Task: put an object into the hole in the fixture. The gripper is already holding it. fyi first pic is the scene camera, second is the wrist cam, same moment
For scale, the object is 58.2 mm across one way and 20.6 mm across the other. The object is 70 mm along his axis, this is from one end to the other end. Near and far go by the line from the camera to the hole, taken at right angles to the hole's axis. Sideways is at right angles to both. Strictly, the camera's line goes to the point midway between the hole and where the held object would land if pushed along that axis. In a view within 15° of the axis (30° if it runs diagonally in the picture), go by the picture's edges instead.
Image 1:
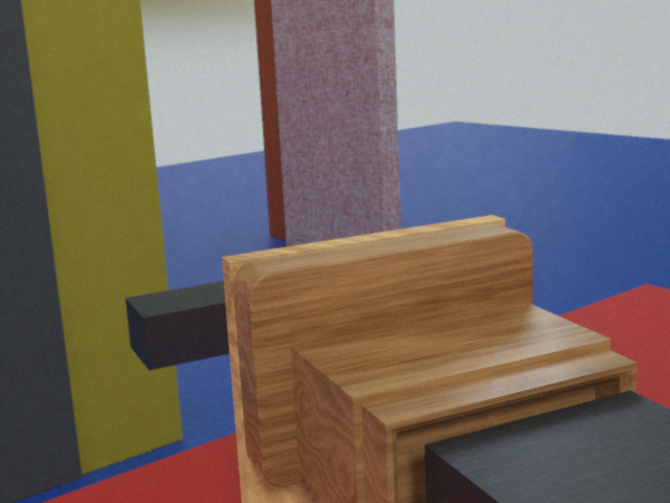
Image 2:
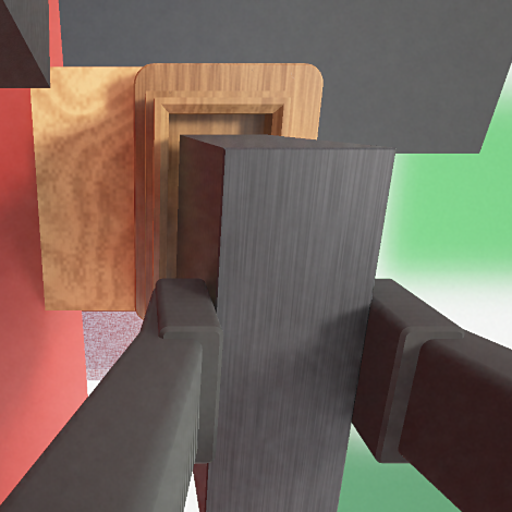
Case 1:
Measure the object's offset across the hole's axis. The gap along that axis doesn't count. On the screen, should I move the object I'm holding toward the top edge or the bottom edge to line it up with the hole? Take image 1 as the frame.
bottom
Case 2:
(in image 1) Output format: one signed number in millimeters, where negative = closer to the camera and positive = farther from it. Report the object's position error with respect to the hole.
1.8
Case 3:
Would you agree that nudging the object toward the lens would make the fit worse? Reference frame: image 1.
No
